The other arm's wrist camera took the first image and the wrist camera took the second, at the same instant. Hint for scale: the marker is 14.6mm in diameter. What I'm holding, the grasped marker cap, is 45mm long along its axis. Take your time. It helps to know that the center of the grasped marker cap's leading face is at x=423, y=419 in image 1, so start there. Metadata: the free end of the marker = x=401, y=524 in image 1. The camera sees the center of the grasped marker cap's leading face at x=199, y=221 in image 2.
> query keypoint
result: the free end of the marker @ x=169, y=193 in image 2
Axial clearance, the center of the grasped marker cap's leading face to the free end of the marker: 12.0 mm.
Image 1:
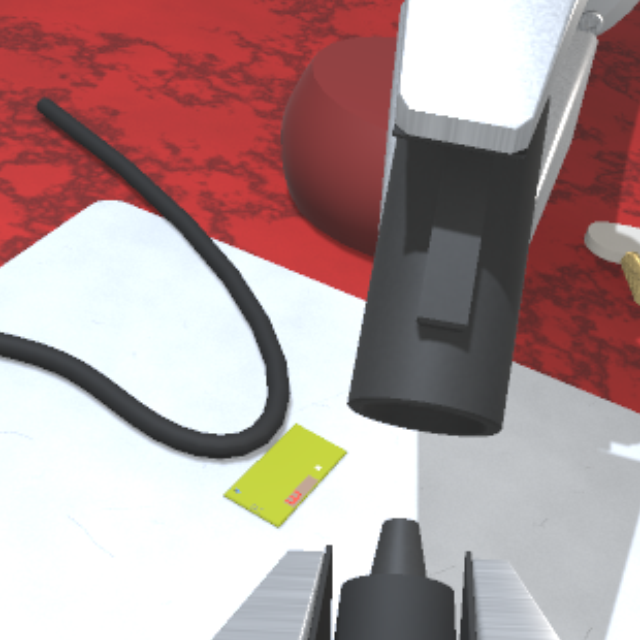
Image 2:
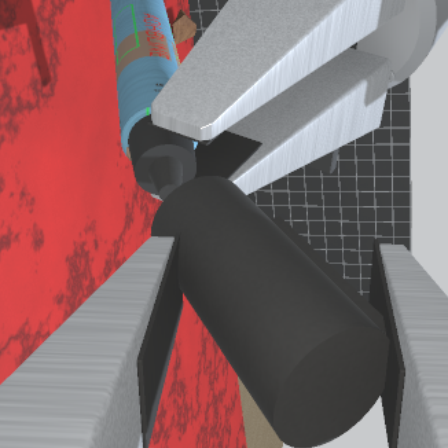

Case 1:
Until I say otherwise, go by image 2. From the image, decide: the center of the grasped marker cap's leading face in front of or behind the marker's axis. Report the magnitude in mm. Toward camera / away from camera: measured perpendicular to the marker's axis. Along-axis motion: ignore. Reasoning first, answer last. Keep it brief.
Image 2: leading end at x=199, y=221, marker at x=169, y=193
Image 1: leading end at x=423, y=419, marker at x=401, y=524
Let g be the gap along the axis, d the offset away from image 2's camera, and s the offset to the right in image 2
s ≈ 4.5 mm
In image 2 it looks 6.1 mm out along the axis: 0.61 g + 0.79 d - 0.02 s = 6.1
In image 1 it looks 12.8 mm out along the axis: 0.94 g + 0.06 d + 0.33 s = 12.8
Solving: g = 12.1 mm, d = -1.5 mm
Answer: In front, 1.5 mm
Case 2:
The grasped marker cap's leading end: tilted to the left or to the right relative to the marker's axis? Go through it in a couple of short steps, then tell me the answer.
Leading end at x=199, y=221
30 mm back along its center line: x=280, y=320
If it were straight, that would be at x=228, y=351
The difference has a component of 57.5 px to the right
At about 6.74 px/mm, that's 57.5 / 6.74 = 8.5 mm
Its rear end leans asin(8.5 / 30) = 16° that way, so its leading end points to the left
Answer: Left
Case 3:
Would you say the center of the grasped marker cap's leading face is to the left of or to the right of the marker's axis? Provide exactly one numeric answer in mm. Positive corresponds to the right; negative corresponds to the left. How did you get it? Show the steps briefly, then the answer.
Leading end at x=199, y=221, marker at x=169, y=193
Gap along the axis ≈ 12.0 mm
Pushed straight on, it lands at x=190, y=183
Its miss has a component of 22.7 px to the right
Scale that way ≈ 5.02 px/mm
Offset = 22.7 / 5.02 = 4.5 mm
Answer: 4.5
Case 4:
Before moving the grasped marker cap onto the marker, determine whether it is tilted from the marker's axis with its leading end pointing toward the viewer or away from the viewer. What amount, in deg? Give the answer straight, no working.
Away, 4°
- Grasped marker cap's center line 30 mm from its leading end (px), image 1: x=461, y=194
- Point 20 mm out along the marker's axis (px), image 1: x=408, y=377
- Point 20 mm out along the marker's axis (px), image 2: x=181, y=262
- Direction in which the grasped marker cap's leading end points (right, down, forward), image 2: [-0.49, -0.35, 0.80]
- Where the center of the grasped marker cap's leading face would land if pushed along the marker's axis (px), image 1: x=420, y=513
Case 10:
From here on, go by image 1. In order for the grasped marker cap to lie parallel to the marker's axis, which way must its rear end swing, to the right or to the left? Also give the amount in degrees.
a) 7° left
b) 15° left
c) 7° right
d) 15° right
a
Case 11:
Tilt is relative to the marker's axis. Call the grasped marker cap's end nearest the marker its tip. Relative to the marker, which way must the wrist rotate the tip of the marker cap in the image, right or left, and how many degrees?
Right, 7 degrees
